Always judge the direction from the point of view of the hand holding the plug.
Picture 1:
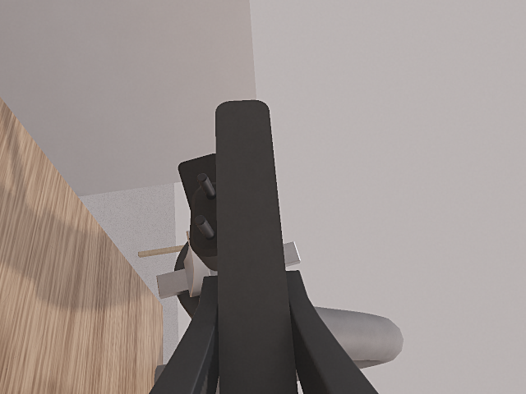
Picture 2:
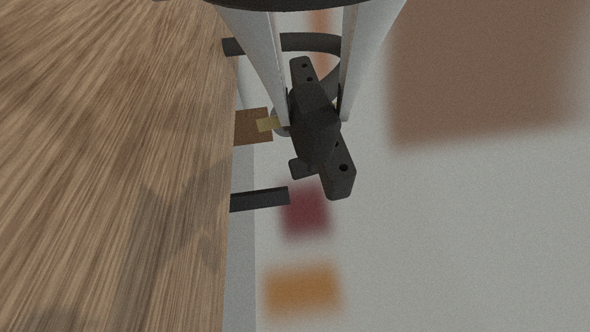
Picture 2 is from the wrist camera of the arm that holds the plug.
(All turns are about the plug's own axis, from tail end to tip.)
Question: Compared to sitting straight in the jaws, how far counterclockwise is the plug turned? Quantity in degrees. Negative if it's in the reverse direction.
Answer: 13.6
